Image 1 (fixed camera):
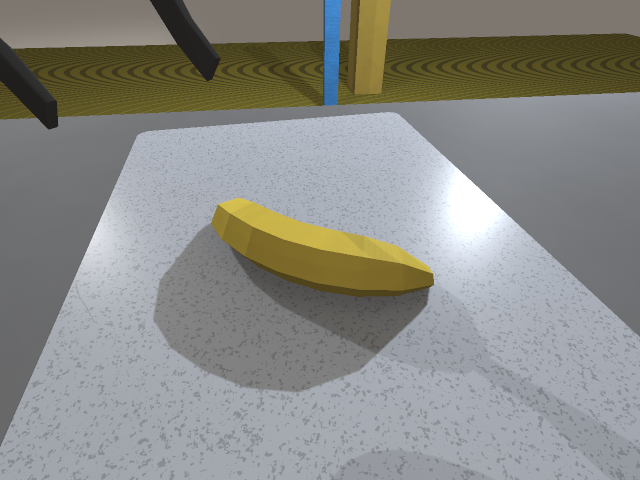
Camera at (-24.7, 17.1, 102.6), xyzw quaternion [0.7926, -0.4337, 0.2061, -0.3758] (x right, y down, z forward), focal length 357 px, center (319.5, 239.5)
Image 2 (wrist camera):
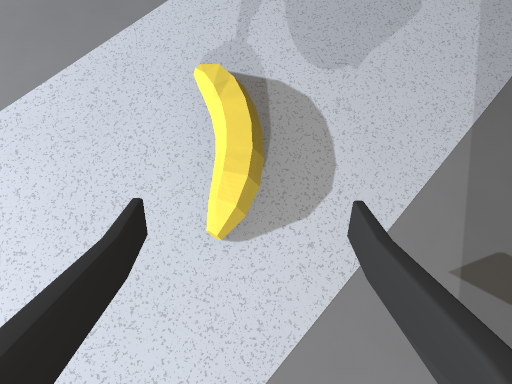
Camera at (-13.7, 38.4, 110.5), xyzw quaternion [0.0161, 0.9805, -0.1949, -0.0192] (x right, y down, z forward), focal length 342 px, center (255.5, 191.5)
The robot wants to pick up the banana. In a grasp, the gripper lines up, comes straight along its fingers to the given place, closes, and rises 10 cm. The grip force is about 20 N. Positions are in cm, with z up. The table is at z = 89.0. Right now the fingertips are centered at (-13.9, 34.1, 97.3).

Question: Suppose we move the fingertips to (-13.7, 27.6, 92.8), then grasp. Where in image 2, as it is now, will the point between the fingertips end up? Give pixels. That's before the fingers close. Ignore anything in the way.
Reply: (241, 138)

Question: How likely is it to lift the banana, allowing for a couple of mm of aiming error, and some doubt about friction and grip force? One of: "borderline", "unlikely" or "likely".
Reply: unlikely
